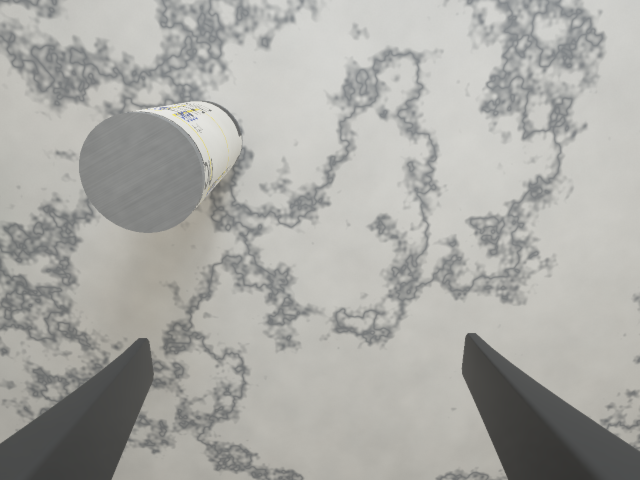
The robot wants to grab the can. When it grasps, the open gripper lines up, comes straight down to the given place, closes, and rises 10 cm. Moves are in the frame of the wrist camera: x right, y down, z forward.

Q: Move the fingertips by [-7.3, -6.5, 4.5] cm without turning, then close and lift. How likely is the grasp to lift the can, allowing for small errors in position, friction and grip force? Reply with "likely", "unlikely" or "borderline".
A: unlikely
